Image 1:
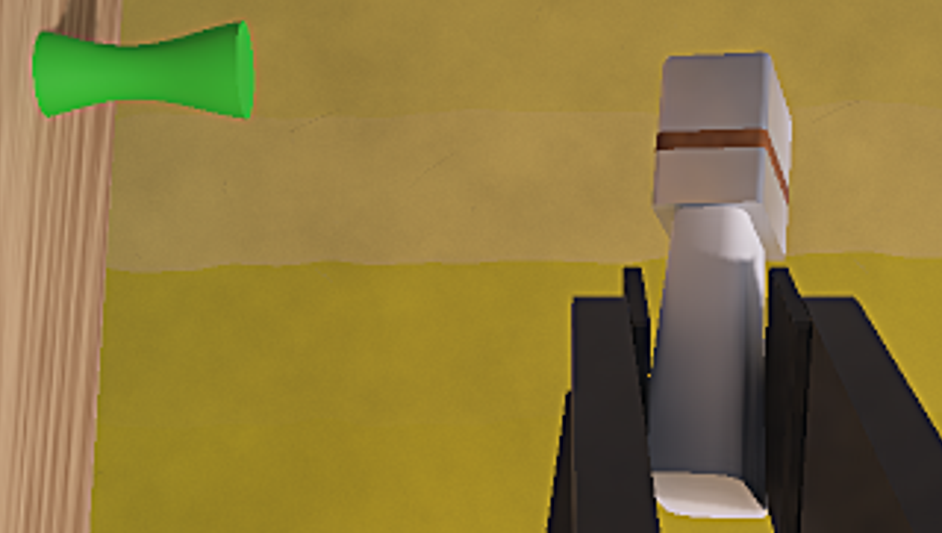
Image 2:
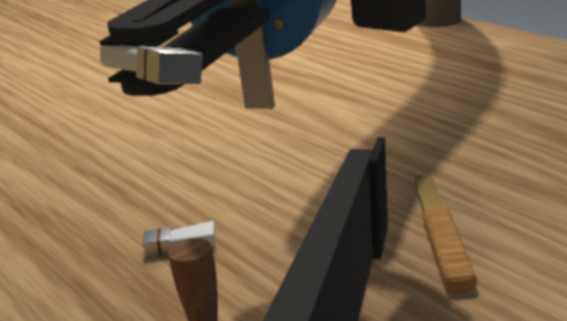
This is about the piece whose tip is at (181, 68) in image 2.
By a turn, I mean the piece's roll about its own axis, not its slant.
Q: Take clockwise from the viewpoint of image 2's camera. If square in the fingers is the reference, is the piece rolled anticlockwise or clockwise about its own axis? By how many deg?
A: clockwise, 16°
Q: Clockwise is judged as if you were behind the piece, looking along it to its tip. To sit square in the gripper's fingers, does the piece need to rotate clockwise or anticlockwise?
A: clockwise
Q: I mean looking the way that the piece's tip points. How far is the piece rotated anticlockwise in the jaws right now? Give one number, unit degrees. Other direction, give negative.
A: 16
